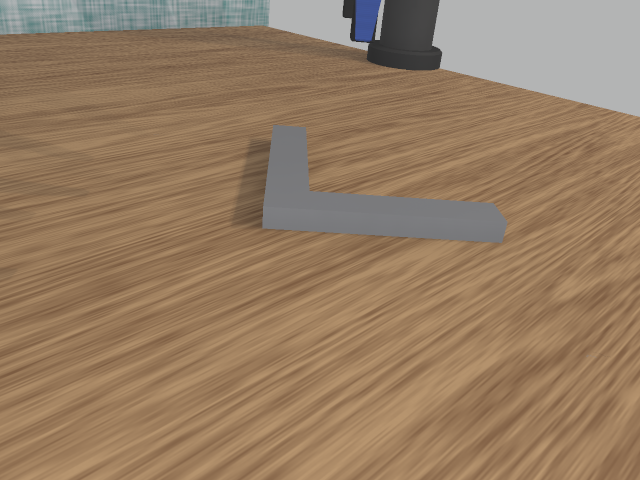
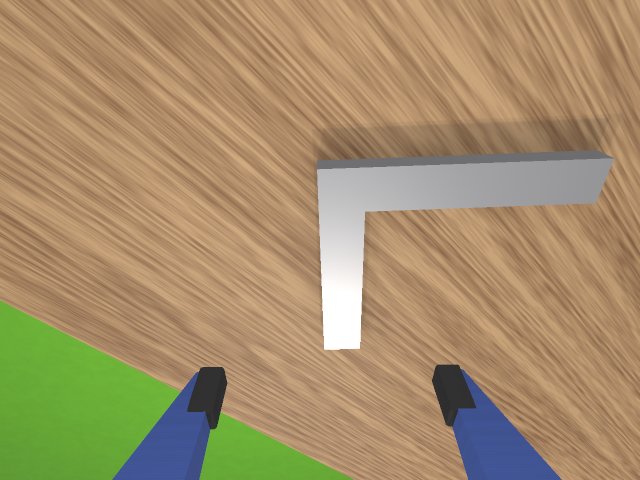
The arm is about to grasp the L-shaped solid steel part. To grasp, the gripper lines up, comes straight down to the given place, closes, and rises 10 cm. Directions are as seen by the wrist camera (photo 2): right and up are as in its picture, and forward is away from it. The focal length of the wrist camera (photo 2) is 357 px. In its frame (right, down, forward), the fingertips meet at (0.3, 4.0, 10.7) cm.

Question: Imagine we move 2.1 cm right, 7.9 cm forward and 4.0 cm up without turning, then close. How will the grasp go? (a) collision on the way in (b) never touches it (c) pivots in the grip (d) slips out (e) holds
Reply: e
